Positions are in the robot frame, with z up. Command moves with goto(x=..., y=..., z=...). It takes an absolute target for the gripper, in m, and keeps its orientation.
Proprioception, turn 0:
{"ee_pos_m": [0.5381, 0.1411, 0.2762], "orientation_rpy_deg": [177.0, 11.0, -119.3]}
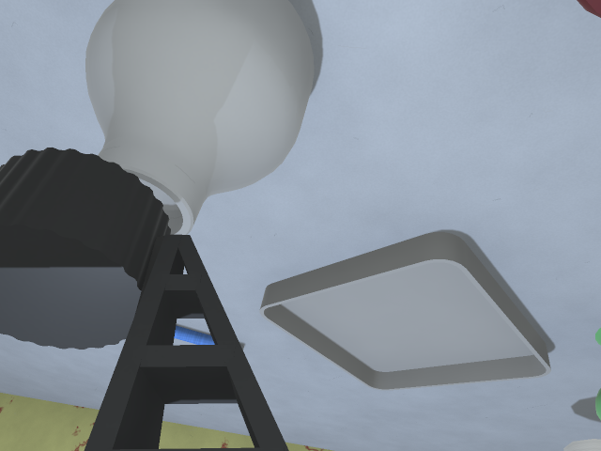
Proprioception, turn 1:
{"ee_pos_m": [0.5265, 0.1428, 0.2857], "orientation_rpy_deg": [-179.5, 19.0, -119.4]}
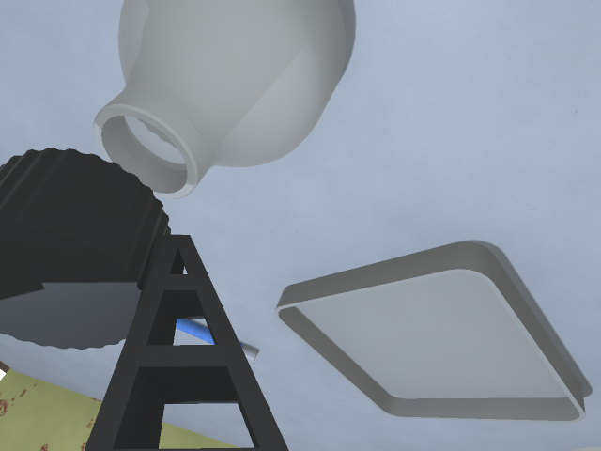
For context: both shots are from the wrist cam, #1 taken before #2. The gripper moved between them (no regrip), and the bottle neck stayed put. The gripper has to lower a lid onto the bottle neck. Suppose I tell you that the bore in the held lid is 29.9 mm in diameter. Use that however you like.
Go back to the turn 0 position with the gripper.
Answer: goto(x=0.5381, y=0.1411, z=0.2762)
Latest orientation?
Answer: [-179.5, 19.0, -119.4]
